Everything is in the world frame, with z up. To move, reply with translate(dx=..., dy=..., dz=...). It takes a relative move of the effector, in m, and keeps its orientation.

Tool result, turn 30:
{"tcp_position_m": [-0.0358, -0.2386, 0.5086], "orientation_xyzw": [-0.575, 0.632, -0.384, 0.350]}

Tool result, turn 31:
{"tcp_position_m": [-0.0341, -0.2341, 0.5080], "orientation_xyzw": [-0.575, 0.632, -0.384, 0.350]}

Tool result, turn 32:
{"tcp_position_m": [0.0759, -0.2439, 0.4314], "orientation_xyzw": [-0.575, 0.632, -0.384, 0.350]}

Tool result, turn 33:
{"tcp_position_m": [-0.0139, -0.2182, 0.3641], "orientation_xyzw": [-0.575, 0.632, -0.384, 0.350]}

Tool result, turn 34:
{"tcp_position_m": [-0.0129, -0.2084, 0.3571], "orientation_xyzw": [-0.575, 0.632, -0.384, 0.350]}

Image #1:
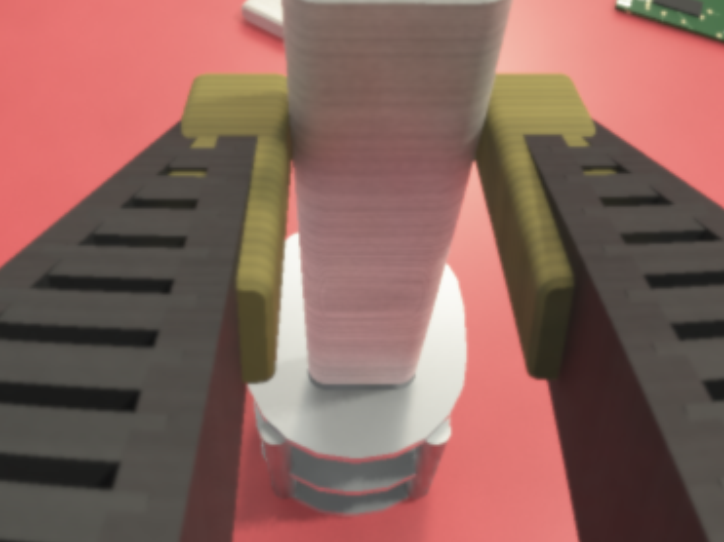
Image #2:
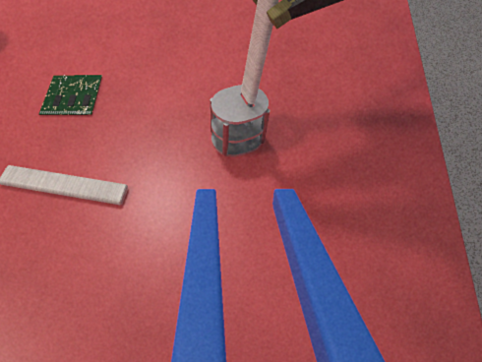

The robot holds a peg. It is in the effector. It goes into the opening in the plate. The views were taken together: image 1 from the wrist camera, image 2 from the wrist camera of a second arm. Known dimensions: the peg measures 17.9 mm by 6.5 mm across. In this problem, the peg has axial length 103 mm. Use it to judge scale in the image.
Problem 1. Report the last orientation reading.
[-0.575, 0.632, -0.384, 0.350]
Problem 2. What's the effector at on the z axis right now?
0.3571 m
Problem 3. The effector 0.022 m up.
translate(dx=0.0000, dy=0.0000, dz=0.0220)
